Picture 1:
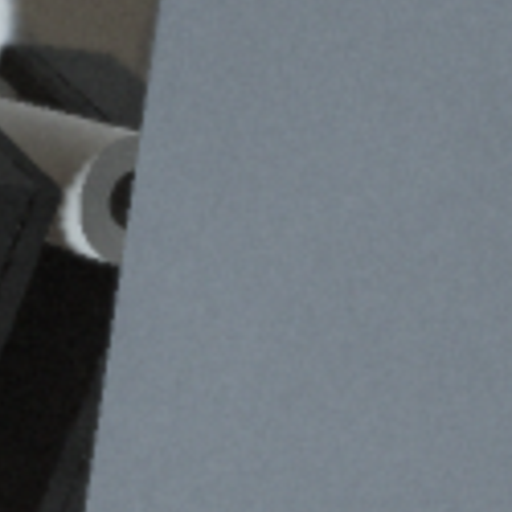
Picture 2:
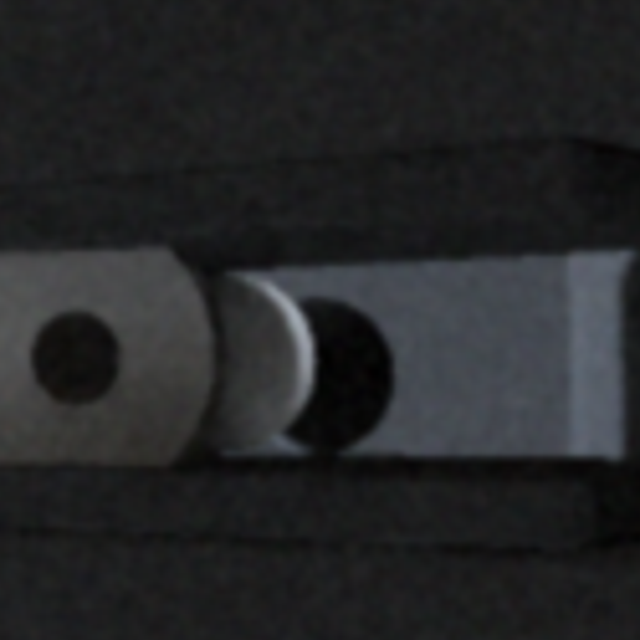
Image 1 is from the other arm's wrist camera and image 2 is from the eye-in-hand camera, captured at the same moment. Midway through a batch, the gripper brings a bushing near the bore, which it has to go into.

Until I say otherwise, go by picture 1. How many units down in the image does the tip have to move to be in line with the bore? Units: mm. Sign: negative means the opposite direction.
-0.3

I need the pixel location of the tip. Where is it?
x=132, y=200

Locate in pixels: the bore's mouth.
x=332, y=253

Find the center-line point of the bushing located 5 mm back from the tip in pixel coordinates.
x=86, y=186

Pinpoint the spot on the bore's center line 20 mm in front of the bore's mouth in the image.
x=124, y=193

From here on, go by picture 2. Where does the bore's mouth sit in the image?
x=317, y=376

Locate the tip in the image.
x=227, y=362

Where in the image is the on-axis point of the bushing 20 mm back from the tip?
x=89, y=358

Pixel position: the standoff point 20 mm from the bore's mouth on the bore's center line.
x=214, y=374

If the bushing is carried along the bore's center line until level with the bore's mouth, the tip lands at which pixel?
x=320, y=365

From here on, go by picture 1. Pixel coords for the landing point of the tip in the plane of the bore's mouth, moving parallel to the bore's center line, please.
x=325, y=256
